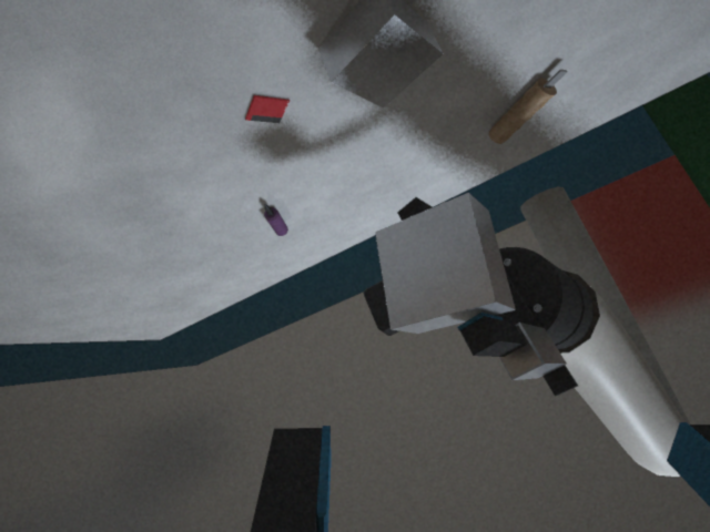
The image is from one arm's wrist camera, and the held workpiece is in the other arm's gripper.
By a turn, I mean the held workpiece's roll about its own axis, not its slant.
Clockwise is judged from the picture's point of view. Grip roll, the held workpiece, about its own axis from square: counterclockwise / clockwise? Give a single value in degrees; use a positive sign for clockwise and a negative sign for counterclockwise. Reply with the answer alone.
17
